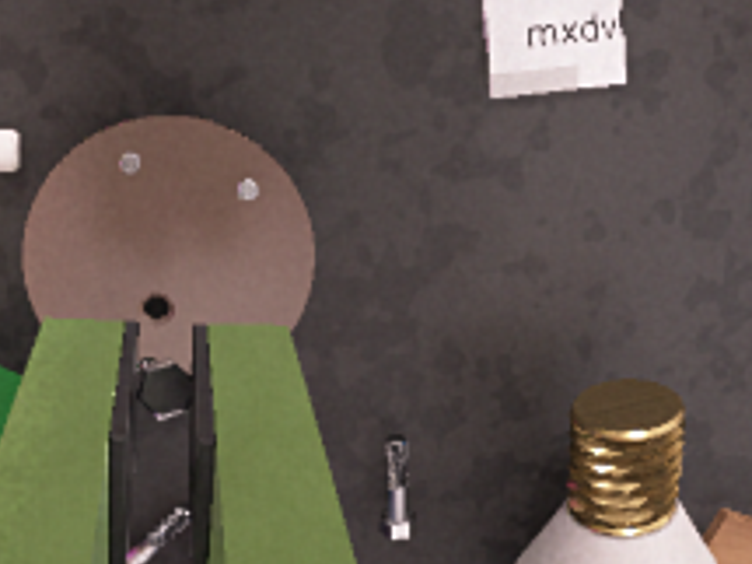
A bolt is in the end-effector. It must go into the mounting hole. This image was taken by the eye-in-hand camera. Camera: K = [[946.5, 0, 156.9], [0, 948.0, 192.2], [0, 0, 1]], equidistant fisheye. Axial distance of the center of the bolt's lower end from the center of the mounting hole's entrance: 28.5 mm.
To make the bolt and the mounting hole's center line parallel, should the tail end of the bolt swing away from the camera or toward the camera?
away

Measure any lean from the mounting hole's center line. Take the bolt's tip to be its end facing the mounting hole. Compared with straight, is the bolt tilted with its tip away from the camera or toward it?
It's tilted with its tip away from the camera.

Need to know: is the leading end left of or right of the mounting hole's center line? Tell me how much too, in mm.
1 mm left

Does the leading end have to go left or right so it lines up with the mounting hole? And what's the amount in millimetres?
1 mm right

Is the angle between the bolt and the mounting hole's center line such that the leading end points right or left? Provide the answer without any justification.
left

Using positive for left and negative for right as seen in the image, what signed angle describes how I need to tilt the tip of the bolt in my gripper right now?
-6°

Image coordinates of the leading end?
(148, 371)

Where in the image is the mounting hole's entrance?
(156, 309)

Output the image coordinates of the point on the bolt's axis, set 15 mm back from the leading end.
(158, 381)

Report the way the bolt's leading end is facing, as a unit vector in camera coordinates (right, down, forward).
[-0.11, 0.08, 0.99]

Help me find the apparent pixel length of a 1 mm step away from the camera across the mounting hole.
4.7

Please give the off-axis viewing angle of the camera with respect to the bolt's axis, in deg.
9

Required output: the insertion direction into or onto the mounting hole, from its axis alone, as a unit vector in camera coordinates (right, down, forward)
[0.02, -0.24, 0.97]

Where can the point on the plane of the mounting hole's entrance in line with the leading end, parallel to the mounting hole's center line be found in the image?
(152, 311)
